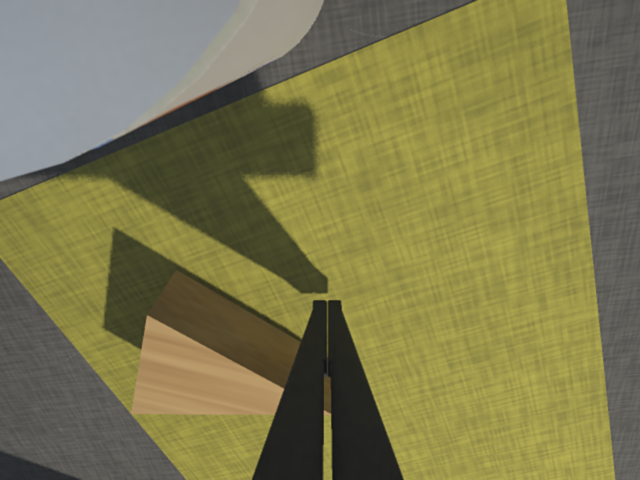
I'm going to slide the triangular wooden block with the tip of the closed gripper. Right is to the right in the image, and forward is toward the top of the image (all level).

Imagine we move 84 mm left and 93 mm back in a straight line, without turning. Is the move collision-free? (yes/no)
no
